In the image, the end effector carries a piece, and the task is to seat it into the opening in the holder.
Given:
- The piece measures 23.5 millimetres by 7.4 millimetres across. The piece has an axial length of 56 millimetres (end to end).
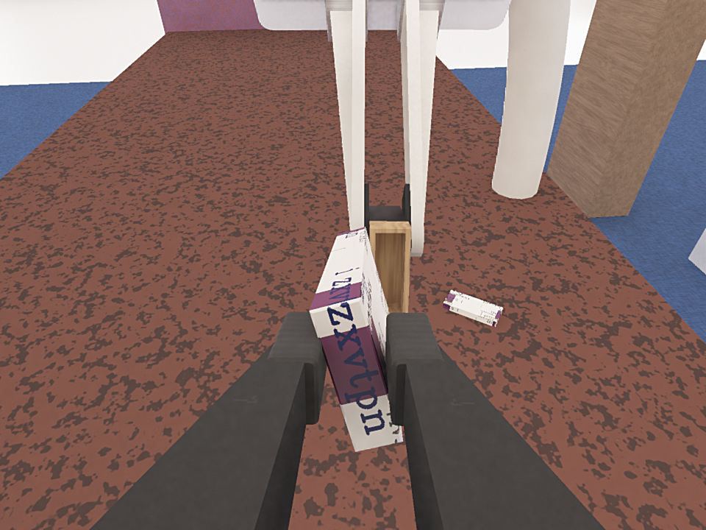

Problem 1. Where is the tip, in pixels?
(363,272)

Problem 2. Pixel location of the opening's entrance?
(389,273)

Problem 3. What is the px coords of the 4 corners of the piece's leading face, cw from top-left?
(337,234), (365,226), (388,308), (362,315)

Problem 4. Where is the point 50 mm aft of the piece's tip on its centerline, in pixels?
(359,358)

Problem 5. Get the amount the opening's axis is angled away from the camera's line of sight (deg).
17.7 degrees

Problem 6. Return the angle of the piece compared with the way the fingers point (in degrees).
1.6 degrees

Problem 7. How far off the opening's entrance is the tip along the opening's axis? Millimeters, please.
13 mm

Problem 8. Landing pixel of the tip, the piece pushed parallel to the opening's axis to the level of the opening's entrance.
(363,259)

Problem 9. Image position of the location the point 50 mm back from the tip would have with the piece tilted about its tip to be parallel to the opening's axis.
(364,365)

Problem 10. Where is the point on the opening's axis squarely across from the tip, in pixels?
(392,288)

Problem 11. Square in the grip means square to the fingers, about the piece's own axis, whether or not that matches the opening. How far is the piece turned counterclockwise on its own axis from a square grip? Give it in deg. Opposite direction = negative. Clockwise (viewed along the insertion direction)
16.0

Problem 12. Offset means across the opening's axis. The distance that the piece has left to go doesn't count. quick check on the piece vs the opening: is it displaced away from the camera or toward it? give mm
toward the camera, 5 mm

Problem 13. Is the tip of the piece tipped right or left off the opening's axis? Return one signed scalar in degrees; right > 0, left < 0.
0.9

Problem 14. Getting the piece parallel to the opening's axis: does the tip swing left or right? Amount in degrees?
Left, 0.9 degrees

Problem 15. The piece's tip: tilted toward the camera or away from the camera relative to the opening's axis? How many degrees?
Away, 1.4 degrees

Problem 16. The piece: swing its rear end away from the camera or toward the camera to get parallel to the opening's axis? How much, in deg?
Away, 1.4 degrees

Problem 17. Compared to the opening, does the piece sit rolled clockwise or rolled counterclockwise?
Counterclockwise
